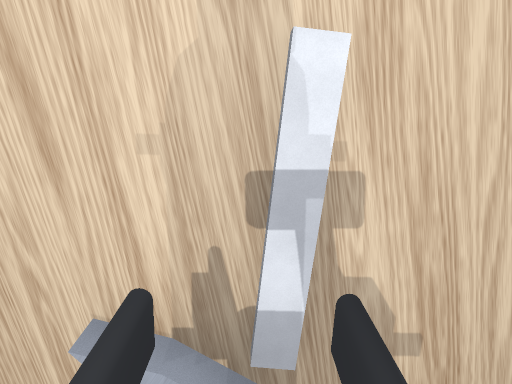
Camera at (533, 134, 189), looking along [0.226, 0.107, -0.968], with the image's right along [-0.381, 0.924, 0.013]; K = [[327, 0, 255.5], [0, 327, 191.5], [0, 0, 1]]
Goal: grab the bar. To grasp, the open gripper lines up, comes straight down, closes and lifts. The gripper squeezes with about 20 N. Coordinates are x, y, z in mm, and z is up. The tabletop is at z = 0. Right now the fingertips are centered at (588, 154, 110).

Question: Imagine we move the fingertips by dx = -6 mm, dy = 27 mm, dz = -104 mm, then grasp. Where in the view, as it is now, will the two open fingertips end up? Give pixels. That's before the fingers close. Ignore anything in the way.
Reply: (251, 216) and (335, 218)

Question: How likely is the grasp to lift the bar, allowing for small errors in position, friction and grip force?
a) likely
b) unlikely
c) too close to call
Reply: a

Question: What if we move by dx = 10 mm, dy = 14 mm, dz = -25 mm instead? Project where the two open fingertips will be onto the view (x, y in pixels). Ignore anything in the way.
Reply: (200, 313) and (337, 316)

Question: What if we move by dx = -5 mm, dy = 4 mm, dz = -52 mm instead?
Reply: (201, 239) and (317, 243)
